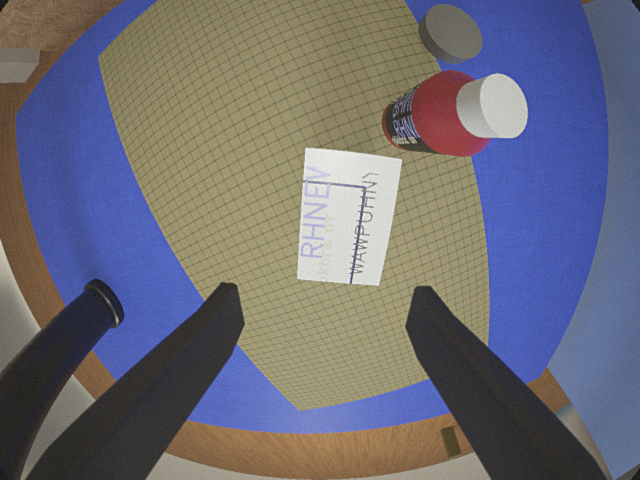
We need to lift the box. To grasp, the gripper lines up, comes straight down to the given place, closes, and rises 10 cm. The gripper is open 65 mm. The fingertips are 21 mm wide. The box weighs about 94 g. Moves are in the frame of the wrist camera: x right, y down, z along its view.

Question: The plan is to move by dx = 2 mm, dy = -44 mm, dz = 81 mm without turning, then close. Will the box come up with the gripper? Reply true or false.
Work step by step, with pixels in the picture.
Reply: Open fingertips: (279, 213) and (371, 214)
Their height above the table: 59 mm
Way in: a finger hits the box at (386, 247).
Answer: false
